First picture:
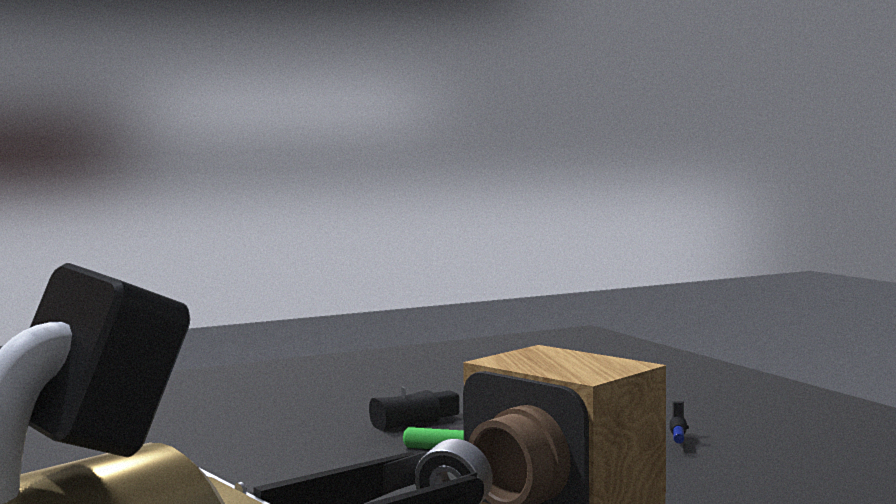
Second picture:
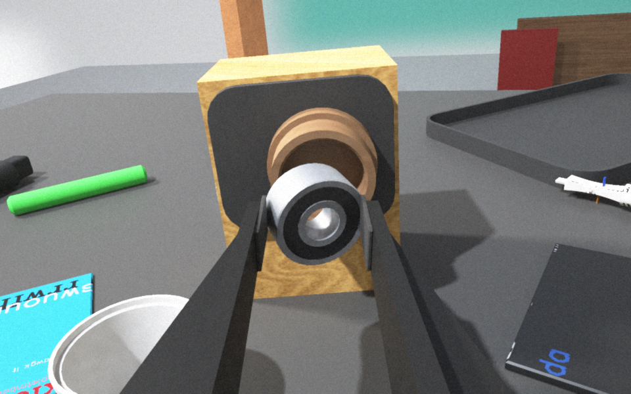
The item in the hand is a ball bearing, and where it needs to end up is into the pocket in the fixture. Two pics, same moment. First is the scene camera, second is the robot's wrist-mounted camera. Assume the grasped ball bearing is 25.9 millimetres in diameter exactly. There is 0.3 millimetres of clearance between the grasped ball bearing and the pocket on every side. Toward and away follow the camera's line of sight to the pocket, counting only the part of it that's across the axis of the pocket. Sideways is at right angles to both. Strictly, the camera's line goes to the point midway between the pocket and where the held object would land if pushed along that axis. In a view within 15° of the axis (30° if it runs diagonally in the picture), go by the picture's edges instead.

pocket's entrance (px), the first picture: [498, 464]
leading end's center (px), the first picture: [459, 472]
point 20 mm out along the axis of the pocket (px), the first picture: [461, 477]
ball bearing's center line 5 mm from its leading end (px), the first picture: [453, 478]
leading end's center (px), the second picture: [307, 205]
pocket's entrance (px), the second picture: [323, 181]
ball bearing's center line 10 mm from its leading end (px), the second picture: [321, 222]
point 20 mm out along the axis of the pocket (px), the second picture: [324, 209]
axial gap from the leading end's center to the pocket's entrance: 16 mm
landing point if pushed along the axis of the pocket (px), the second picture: [308, 183]
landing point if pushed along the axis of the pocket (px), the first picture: [489, 462]

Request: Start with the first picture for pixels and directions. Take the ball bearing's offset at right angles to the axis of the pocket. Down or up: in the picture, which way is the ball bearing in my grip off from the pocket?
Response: up

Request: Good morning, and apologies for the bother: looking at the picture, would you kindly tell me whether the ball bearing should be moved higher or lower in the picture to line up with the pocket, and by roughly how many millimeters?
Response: Lower, by 2 mm

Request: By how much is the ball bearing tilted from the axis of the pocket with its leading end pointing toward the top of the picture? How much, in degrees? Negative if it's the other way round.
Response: 13

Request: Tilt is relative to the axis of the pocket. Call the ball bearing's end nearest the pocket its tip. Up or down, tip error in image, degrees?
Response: Up 13°

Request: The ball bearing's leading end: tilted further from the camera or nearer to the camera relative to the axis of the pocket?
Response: further

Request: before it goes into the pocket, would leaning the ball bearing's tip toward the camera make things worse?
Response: no

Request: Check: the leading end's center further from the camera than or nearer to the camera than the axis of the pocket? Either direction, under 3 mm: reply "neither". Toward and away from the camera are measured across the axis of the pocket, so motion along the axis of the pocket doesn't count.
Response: further

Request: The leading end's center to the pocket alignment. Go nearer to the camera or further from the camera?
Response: nearer

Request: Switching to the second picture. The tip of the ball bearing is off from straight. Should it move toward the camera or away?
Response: away

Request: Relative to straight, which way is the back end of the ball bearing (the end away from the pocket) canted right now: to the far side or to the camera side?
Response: Far side

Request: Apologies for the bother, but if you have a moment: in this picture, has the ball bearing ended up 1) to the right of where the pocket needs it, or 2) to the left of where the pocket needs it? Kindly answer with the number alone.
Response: 2

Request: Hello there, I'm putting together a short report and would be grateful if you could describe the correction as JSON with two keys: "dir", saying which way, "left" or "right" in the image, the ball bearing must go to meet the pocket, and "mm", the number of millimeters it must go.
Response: {"dir": "right", "mm": 5}

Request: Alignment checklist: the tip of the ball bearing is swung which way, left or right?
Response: left

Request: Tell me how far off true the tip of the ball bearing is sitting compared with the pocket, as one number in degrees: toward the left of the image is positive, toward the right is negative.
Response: 21°
